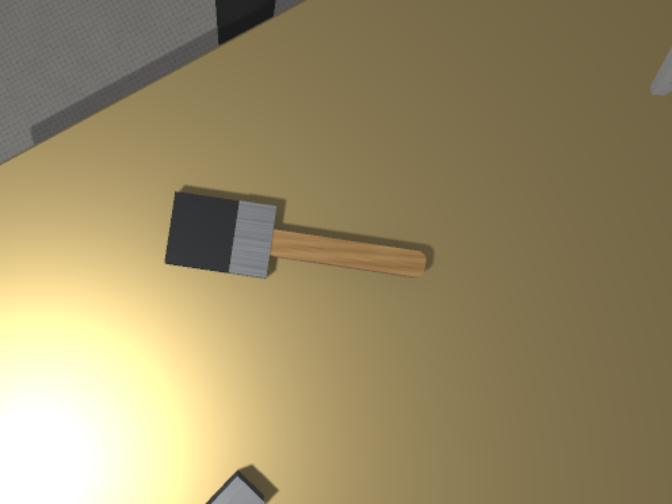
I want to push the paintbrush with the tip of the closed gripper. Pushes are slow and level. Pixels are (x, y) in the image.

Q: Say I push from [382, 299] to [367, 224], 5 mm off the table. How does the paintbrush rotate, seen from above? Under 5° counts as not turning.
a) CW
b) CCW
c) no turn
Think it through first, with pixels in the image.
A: In the image, it goes mostly up.
The center of mass is at [269, 242].
The push's line passes right of the center of mass.
Pushing up, right of the center of mass, turns it counterclockwise.
Answer: b
